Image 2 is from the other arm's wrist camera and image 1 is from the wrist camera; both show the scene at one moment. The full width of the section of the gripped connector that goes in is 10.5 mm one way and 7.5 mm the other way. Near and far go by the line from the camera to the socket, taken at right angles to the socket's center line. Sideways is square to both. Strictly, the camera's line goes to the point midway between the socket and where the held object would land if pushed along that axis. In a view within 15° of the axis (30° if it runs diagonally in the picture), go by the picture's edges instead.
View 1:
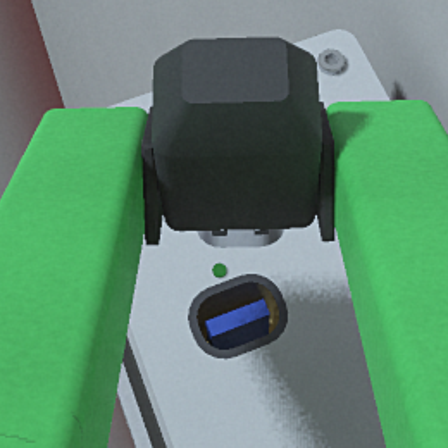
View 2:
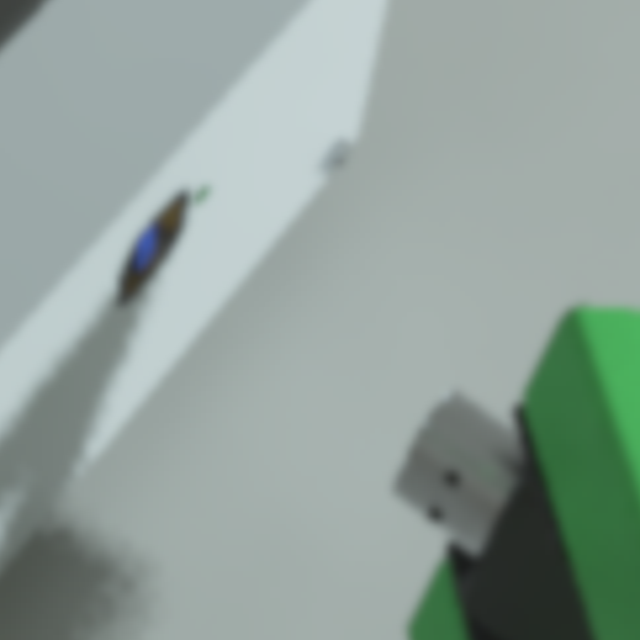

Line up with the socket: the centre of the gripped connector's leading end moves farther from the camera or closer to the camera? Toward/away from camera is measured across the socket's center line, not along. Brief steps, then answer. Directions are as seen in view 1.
View 1: tip at [240, 217], socket at [238, 315]
View 2: tip at [422, 439], socket at [153, 247]
Let g be the gap along the axis, d the offset away from view 1's camera, and s the offset to the right in view 1
s ≈ 0.3 mm
In view 1 it looks 10.9 mm out along the axis: 0.35 g + 0.94 d = 10.9
In view 2 it looks 27.6 mm out along the axis: 0.97 g + 0.17 d + 0.18 s = 27.6
Solving: g = 28.2 mm, d = 1.1 mm
So: closer
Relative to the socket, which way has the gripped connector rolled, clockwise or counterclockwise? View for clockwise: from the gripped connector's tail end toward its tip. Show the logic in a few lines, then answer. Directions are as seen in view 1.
Across its tip, its midline runs from [195, 218] to [285, 216]
Matched to the socket, that would run from [198, 233] to [282, 202]
So it's rolled about 21° clockwise
So: clockwise
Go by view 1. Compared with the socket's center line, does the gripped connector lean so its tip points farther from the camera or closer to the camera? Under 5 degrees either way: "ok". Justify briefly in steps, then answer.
If it were straight, the gripped connector would be seen about 25° from end-on
It's seen about 25° from end-on
Its tail end leans 25 - 25 = 0°
So: ok
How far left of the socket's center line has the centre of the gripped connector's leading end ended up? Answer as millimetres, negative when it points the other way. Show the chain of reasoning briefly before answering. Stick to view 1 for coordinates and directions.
Tip at [240, 217], socket at [238, 315]
Gap along the axis ≈ 28.3 mm
Pushed straight in, it lands at [240, 307]
Its miss has a component of 2.1 px right
Scale that way ≈ 7.45 px/mm
Offset = 2.1 / 7.45 = 0.3 mm
So: -0.3
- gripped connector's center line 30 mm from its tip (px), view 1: [235, 84]
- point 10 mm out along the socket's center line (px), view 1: [238, 286]
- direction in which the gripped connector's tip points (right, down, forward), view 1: [0.04, 0.58, 0.81]
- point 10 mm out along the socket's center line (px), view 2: [243, 315]
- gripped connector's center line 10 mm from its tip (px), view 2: [522, 512]
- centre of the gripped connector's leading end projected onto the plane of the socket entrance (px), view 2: [158, 244]
